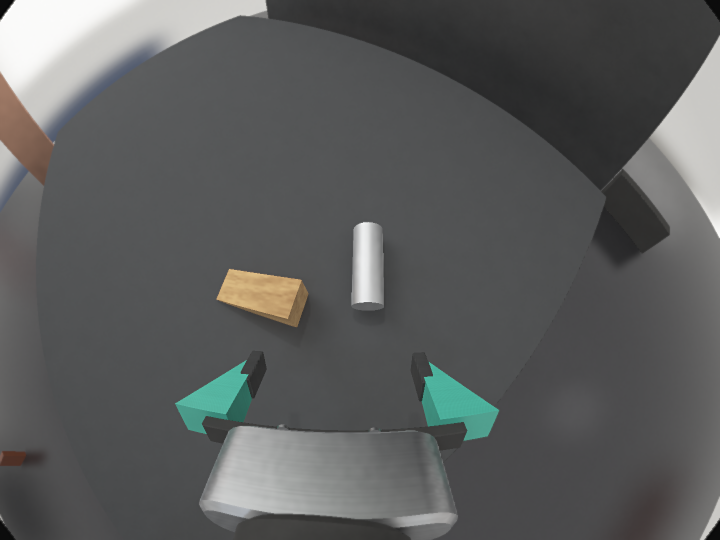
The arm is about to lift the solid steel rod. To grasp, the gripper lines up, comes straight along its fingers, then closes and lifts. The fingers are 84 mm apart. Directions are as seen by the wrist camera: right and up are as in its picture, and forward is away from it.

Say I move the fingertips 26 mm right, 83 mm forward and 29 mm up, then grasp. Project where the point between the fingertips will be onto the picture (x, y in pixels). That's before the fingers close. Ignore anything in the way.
(375, 298)

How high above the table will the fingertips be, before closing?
9 mm

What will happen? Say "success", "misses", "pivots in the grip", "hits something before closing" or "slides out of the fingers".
success

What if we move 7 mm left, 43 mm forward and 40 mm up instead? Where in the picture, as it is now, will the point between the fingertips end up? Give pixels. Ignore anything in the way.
(331, 287)

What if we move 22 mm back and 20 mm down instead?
(334, 413)
